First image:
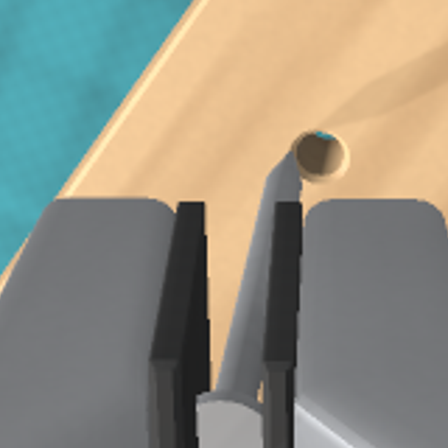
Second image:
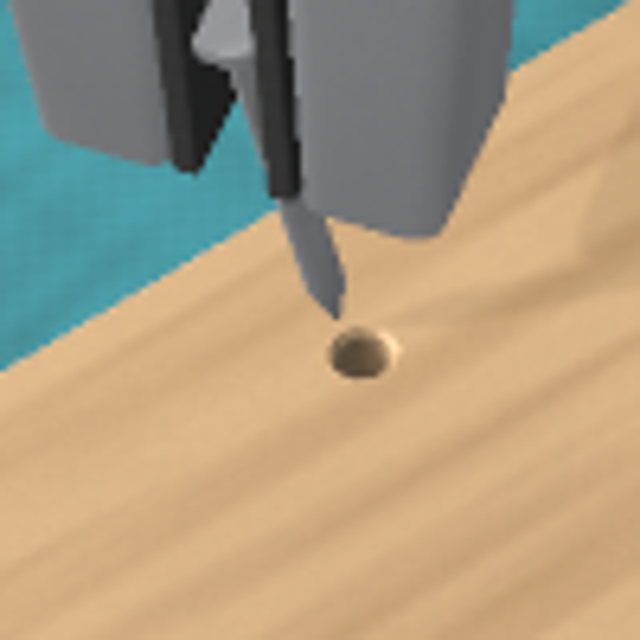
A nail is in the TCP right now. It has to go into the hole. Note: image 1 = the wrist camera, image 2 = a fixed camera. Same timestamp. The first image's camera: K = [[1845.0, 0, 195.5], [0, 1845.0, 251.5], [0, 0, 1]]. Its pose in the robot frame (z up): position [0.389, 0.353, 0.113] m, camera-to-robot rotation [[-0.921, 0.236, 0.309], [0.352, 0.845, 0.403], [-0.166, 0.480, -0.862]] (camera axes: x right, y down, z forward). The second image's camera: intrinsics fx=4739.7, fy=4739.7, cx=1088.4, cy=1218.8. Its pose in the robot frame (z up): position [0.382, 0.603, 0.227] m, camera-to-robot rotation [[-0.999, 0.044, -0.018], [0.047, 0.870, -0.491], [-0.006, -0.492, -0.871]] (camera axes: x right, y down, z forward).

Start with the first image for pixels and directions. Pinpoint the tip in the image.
x=290, y=153
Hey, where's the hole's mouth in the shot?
x=319, y=156
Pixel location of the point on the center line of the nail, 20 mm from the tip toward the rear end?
x=252, y=323
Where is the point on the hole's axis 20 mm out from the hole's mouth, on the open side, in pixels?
x=285, y=292
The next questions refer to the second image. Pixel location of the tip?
x=337, y=317
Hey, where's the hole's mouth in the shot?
x=363, y=352
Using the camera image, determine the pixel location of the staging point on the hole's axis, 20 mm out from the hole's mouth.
x=317, y=135
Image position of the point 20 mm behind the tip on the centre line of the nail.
x=273, y=129
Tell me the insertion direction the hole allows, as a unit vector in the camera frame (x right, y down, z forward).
[0.01, 0.49, 0.87]
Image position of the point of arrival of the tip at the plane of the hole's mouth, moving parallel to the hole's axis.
x=341, y=334
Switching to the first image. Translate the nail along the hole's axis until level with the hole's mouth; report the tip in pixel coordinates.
x=293, y=143
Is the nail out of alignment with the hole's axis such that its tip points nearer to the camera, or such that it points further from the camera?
nearer
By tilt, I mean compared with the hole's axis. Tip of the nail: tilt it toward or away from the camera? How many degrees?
Away, 7.1°
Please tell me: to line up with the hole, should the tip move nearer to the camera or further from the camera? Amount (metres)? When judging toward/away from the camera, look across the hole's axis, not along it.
0.0005 m further
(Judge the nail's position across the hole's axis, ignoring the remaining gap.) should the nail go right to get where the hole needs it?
yes
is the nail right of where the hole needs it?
no
